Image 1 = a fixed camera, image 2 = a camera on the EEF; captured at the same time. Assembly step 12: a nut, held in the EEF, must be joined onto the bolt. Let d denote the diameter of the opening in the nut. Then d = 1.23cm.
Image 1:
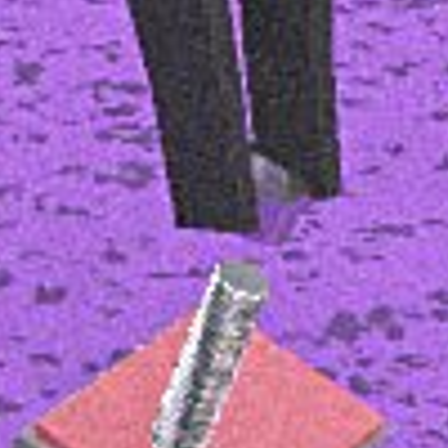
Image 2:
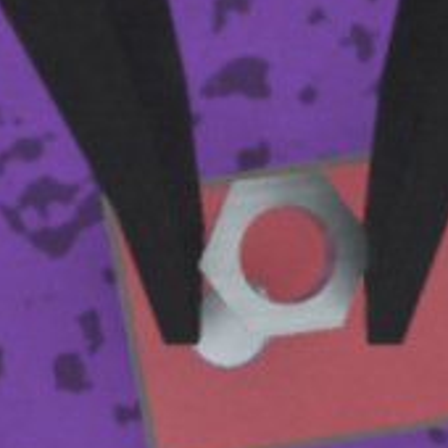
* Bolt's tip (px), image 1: (243, 277)
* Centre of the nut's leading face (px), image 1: (241, 212)
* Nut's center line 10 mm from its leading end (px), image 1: (260, 172)
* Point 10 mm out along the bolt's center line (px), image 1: (259, 238)
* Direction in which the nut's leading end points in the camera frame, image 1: [-0.38, 0.75, 0.54]
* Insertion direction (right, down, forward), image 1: [-0.31, 0.72, 0.62]
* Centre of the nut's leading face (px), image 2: (279, 254)
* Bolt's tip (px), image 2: (227, 327)
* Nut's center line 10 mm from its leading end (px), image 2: (287, 255)
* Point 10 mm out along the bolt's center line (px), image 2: (223, 332)
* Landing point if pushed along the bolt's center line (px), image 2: (279, 254)
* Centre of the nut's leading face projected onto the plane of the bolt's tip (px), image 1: (231, 237)

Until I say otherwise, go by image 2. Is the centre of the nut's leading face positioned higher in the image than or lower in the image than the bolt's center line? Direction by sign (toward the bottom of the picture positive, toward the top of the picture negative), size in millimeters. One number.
-10.1
